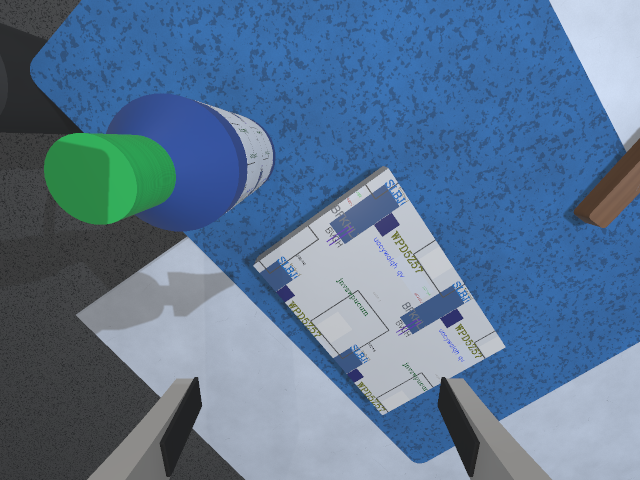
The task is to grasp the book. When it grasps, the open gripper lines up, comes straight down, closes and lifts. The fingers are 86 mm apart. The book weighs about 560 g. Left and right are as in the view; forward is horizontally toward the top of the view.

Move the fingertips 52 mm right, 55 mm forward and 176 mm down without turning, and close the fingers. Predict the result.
It slips out as the fingers close.

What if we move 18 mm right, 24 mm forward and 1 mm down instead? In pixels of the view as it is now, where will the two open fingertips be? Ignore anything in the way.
(245, 333) and (498, 333)

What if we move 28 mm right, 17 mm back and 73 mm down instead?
(295, 320) and (438, 320)
